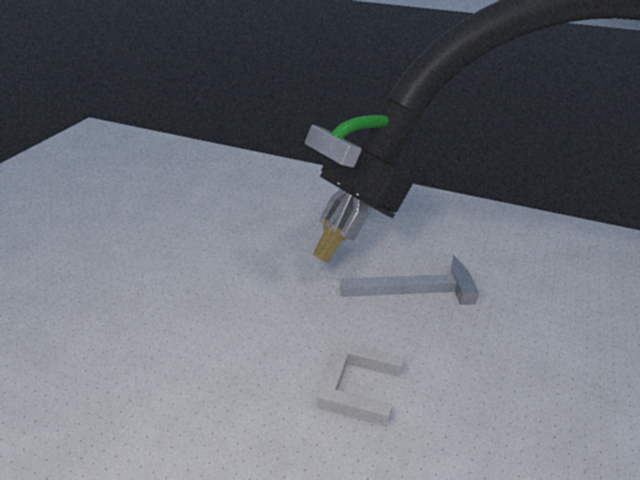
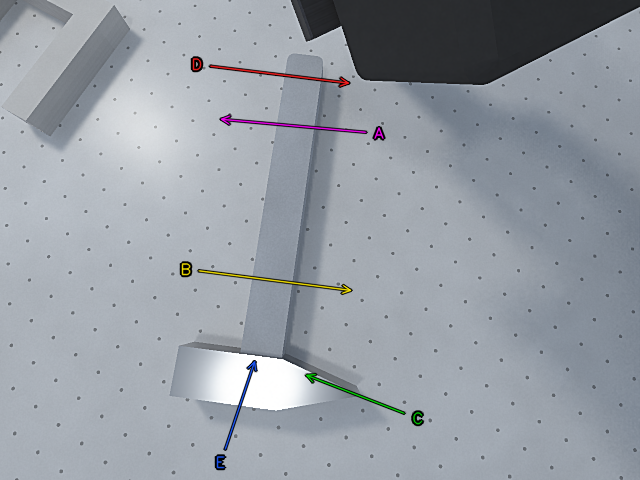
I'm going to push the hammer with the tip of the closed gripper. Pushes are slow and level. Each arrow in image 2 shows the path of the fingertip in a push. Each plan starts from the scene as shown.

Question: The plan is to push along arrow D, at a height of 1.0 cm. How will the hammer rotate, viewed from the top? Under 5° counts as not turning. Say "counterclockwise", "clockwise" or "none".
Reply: clockwise

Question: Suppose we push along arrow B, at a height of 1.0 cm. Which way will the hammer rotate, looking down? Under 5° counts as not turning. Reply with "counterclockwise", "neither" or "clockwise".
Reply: clockwise
